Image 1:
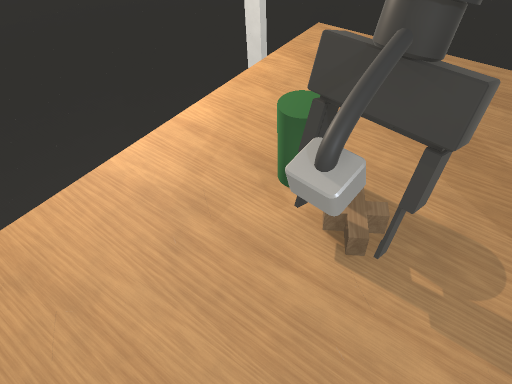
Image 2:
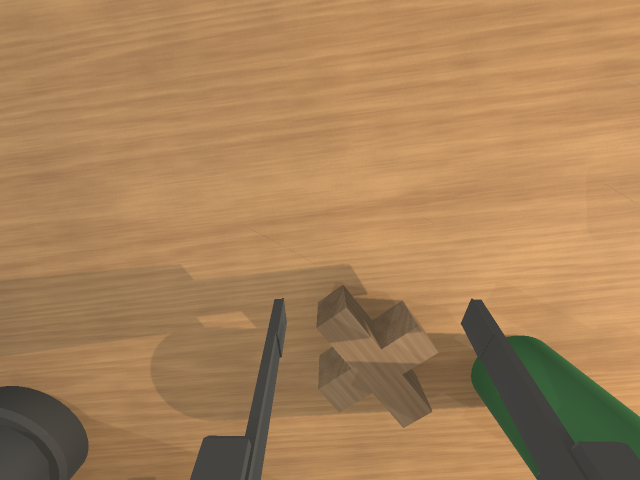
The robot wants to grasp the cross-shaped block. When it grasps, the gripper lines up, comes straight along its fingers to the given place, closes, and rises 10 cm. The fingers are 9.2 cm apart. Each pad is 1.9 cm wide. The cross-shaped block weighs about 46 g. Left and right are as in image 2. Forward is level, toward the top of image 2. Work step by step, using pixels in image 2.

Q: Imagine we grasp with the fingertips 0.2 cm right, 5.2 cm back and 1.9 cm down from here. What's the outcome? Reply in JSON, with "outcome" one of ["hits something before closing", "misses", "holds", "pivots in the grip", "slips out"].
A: Open fingertips: [296, 369] and [442, 370]
Their height above the table: 1.2 cm
Way in: clear.
The fingers overlap it by 2.2 cm from their tips.
Width at the pads: 6.5 cm
Once gripped, the pads press on it head-on.
Weight: about 46 g
Center of mass: [372, 354]
The pads can hold that.
Answer: {"outcome": "holds"}
